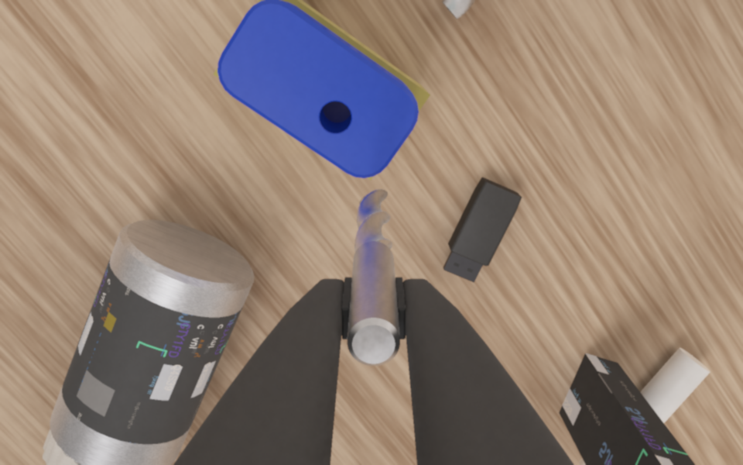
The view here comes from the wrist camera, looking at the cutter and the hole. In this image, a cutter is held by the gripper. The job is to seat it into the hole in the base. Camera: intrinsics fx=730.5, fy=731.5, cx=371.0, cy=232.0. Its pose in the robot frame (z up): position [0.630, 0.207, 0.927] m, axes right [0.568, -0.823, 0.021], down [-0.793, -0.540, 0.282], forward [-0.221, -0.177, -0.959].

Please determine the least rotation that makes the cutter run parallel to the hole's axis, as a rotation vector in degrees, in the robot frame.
[0, 2, 0]
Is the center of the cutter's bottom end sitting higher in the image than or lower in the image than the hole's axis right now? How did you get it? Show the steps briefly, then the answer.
Leading end at (373, 198), hole at (335, 117)
Gap along the axis ≈ 7.8 mm
Pushed straight in, it lands at (373, 192)
Its miss has a component of 75.3 px down in the image
Scale that way ≈ 3.18 px/mm
Offset = 75.3 / 3.18 = 23.7 mm
Final answer: Lower
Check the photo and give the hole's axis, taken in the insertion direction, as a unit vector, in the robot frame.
[0.00, 0.00, -1.00]
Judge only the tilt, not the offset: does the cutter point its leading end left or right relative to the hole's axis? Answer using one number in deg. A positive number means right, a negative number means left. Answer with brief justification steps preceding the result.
Leading end at (373, 198)
50 mm back along its center line: (373, 252)
If it were straight, that would be at (378, 248)
The difference has a component of 4.9 px left
At about 4.16 px/mm, that's 4.9 / 4.16 = 1.2 mm
Its rear end leans asin(1.2 / 50) = 1° that way, so its leading end points right
Final answer: 1
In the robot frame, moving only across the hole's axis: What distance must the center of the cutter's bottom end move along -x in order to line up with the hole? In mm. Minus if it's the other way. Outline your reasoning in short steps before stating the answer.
Move right ≈ -11.5 mm, along [0.57, -0.82, 0.00]
Move down in the image ≈ -23.7 mm, along [-0.82, -0.57, 0.00]
x: -11.5 × 0.57 + -23.7 × -0.82 = 12.9 mm
Final answer: -12.9
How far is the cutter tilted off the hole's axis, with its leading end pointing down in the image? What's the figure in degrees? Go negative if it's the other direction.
-1
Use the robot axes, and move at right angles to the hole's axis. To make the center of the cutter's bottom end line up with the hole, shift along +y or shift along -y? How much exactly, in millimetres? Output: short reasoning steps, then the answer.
Move right ≈ -11.5 mm, along [0.57, -0.82, 0.00]
Move down in the image ≈ -23.7 mm, along [-0.82, -0.57, 0.00]
y: -11.5 × -0.82 + -23.7 × -0.57 = 22.9 mm
Final answer: +y, 22.9 mm
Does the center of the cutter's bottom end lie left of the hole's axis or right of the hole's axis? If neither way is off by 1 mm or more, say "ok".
Right
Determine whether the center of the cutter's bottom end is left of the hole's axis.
No
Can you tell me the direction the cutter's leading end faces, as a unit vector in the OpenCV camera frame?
[0.00, -0.31, 0.95]
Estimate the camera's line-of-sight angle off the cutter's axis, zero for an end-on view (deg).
15°
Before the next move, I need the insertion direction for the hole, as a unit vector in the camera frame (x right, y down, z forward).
[-0.02, -0.28, 0.96]
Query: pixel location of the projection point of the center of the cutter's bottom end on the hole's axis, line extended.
(334, 120)
